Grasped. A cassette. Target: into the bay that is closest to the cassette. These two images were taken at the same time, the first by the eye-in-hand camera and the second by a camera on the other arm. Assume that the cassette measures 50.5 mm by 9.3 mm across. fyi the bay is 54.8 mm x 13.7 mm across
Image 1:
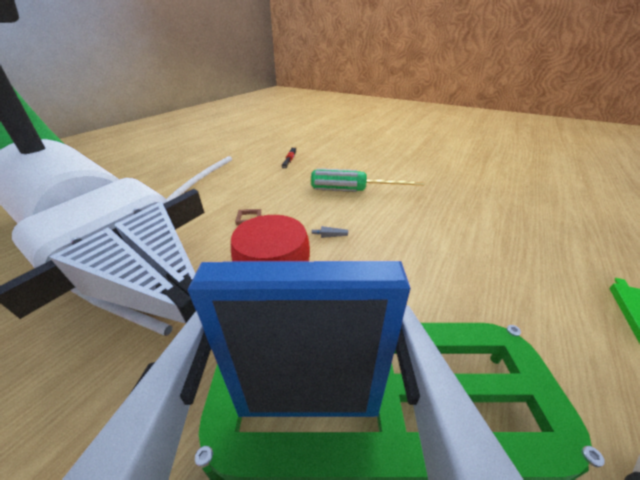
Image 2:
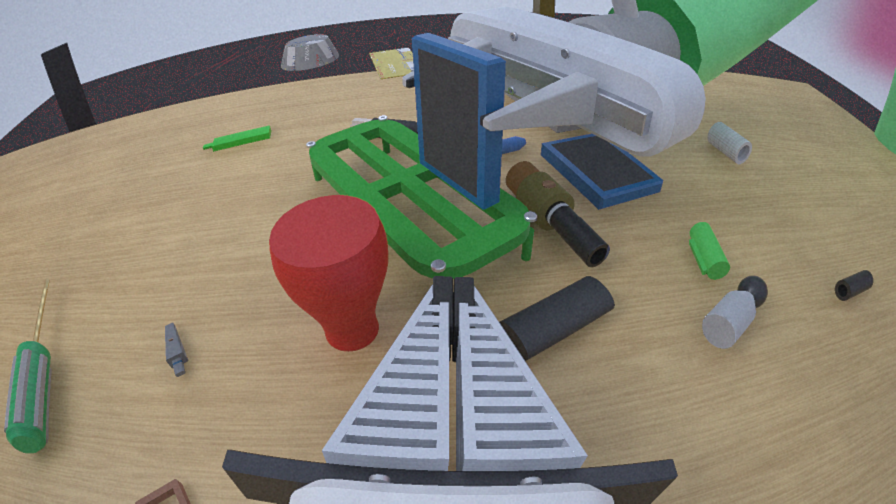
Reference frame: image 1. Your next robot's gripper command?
It's lined up and straight, so push it straight in.

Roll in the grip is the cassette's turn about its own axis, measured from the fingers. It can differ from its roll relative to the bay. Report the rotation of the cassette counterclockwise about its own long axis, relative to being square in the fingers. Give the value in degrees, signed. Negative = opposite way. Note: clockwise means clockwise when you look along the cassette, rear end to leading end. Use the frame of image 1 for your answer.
0.0

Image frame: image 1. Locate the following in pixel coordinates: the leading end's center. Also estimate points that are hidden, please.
[308, 405]

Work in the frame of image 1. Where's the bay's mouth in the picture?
[309, 412]

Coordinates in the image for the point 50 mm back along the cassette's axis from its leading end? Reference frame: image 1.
[303, 320]

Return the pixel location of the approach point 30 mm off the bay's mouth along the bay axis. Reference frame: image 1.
[307, 371]

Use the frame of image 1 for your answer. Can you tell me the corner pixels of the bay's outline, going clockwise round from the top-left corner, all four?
[242, 394], [376, 394], [382, 432], [234, 432]

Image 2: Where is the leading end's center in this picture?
[457, 183]

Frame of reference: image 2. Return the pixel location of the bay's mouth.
[457, 193]

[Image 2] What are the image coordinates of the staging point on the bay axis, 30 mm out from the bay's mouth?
[456, 139]

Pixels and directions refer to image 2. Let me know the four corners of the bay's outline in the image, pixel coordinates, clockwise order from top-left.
[415, 175], [436, 166], [505, 215], [482, 227]

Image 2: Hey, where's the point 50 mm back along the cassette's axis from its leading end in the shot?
[455, 86]

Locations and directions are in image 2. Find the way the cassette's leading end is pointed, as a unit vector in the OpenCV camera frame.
[0.02, 0.74, 0.68]

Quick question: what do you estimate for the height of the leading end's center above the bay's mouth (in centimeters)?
0.6 cm

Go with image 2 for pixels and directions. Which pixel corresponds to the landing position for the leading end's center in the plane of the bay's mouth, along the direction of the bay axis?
[457, 193]

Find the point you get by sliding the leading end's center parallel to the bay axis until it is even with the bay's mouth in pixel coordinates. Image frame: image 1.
[309, 412]

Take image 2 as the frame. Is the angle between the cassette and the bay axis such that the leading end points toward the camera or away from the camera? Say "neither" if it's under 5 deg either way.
neither
